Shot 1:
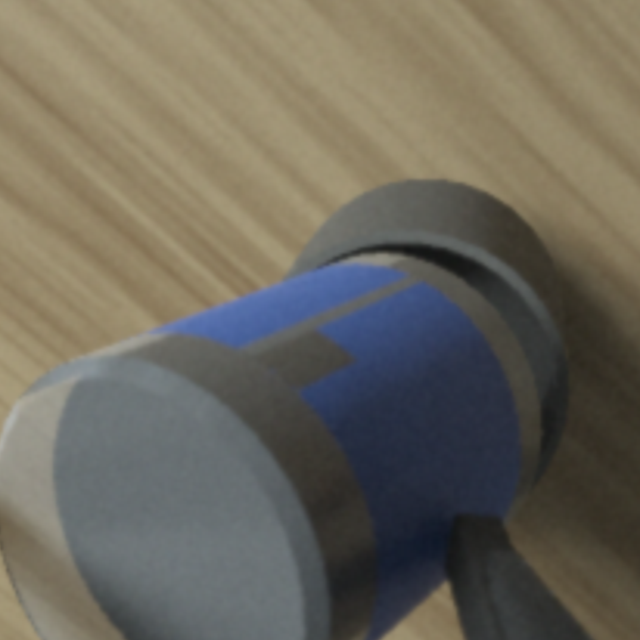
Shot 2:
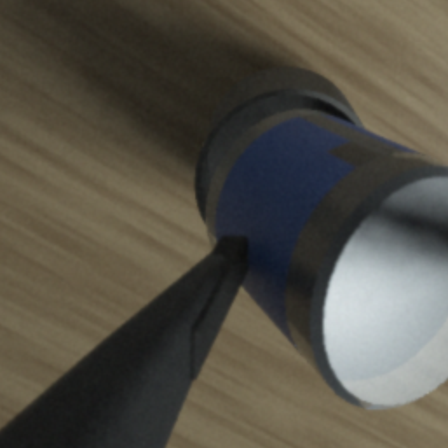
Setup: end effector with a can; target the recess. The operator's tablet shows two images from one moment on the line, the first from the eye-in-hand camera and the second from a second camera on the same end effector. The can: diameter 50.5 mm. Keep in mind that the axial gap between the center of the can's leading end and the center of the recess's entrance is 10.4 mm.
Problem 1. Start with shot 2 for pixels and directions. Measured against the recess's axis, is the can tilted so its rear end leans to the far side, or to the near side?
Far side
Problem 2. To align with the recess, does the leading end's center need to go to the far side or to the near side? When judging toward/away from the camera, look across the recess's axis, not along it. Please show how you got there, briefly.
Shot 2: leading end at (289,194), recess at (288,177)
Shot 1: leading end at (396,415), recess at (400,400)
Let g be the gap along the axis, d the offset away from shot 2's camera, and s the offset to the right in shot 2
s ≈ -0.3 mm
In shot 2 it looks 4.6 mm out along the axis: 0.32 g + 0.95 d = 4.6
In shot 1 it looks 2.4 mm out along the axis: 0.35 g - 0.9 d + 0.25 s = 2.4
Solving: g = 10.5 mm, d = 1.3 mm
Answer: Near side
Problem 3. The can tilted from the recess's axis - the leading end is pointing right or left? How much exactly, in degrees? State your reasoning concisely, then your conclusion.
Leading end at (289,194)
50 mm back along its center line: (383,260)
If it were straight, that would be at (300,276)
The difference has a component of 86.0 px right
At about 4.58 px/mm, that's 86.0 / 4.58 = 18.8 mm
Its rear end leans asin(18.8 / 50) = 22° that way, so its leading end points left
Answer: Left, 22°
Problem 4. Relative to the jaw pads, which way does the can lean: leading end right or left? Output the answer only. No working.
Left
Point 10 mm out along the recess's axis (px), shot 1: (394,422)
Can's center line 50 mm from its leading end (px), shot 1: (213,526)
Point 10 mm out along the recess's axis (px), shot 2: (290,189)
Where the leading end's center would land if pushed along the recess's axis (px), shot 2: (288,182)
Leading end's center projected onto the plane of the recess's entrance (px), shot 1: (402,393)
